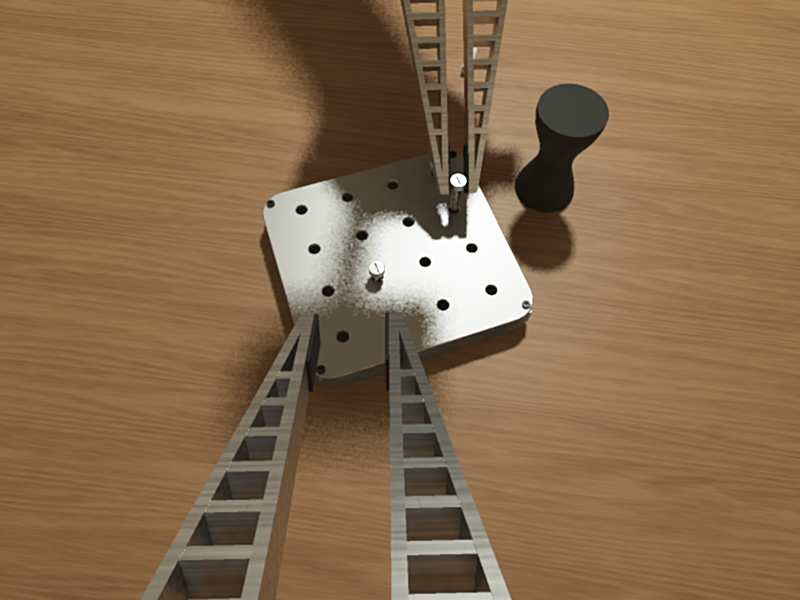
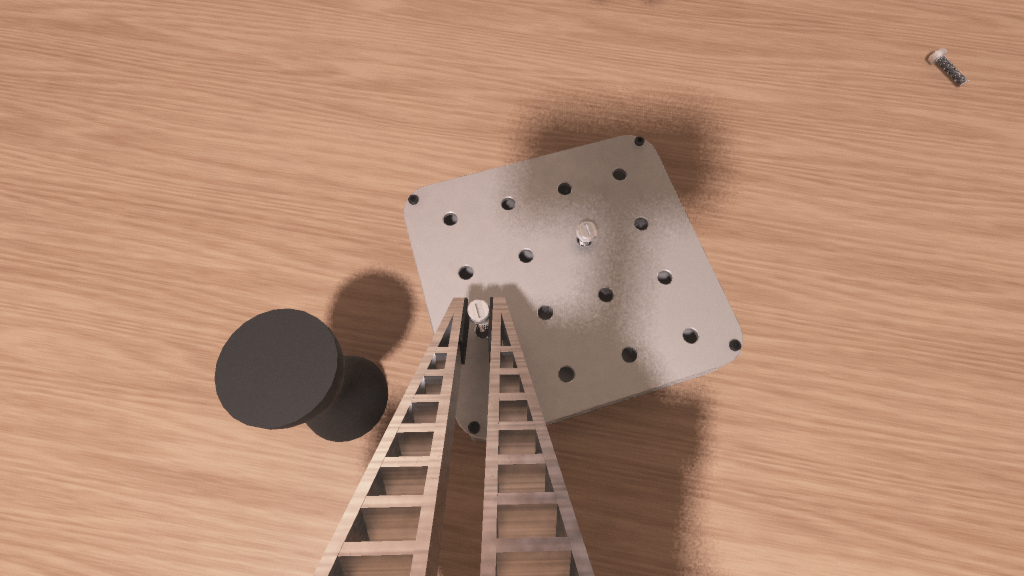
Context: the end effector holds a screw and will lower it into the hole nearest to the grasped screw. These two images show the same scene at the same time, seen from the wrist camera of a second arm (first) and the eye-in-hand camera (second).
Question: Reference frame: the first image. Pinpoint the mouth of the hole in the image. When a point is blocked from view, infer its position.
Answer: (453, 209)
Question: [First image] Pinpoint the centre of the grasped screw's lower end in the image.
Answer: (454, 206)
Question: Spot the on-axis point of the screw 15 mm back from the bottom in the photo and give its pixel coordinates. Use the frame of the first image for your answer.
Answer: (457, 187)
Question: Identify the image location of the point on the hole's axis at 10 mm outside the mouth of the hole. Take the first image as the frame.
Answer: (455, 196)
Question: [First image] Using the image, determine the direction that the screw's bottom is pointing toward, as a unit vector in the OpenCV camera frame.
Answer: [-0.01, 0.46, 0.89]
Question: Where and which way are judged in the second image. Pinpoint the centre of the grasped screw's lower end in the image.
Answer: (482, 326)
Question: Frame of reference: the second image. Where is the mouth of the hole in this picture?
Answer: (482, 330)
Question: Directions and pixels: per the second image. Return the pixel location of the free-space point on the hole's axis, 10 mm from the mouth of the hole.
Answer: (481, 322)
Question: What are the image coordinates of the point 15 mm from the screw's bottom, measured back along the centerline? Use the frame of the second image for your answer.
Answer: (479, 314)
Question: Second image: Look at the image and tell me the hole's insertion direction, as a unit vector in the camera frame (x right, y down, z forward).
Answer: [-0.01, 0.35, 0.94]
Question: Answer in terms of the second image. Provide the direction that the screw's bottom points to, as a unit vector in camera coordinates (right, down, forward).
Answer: [0.00, 0.33, 0.94]
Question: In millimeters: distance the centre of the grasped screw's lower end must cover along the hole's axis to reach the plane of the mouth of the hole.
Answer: 2.9 mm
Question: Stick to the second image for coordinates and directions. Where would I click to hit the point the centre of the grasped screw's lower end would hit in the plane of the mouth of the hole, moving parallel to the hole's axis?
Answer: (482, 328)
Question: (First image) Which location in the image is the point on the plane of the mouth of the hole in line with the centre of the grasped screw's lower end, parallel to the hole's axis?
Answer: (453, 210)
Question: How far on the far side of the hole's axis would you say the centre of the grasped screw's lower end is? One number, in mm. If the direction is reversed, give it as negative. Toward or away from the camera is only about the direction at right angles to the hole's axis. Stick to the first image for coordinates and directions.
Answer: -0.6
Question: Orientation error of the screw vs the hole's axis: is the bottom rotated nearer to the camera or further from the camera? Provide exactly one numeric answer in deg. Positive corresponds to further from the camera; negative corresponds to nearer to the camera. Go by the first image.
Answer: -1
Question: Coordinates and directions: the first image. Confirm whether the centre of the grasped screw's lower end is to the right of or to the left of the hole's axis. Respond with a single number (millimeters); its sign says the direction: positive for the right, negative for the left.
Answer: 0.1
